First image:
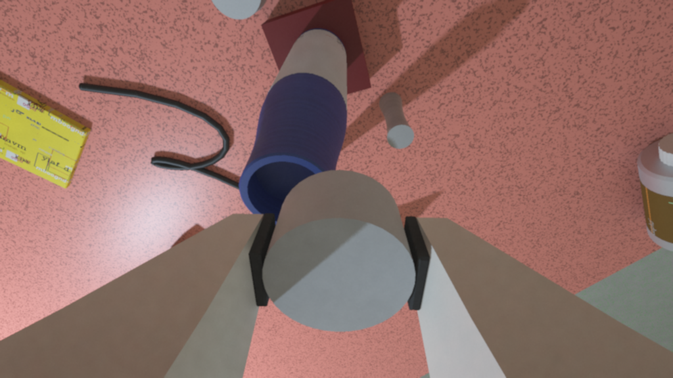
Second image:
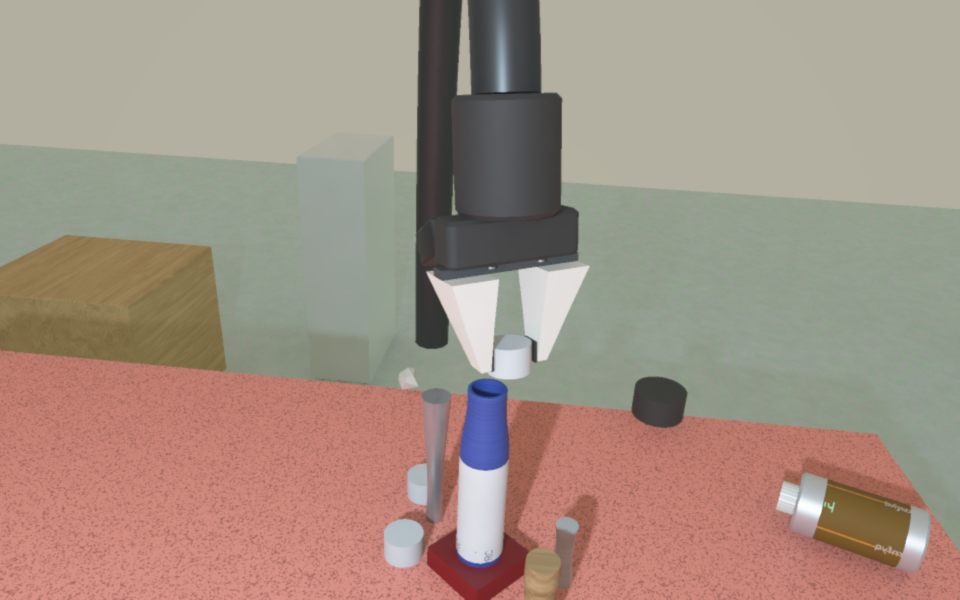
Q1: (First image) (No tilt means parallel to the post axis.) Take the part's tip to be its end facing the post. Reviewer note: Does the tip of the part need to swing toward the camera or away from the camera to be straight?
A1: The tip needs to swing 8° toward the camera.
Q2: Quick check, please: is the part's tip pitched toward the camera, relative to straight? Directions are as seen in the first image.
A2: No
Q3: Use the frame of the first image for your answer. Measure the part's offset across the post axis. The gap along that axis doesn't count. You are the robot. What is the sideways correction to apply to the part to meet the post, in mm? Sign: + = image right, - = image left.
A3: -14.4 mm
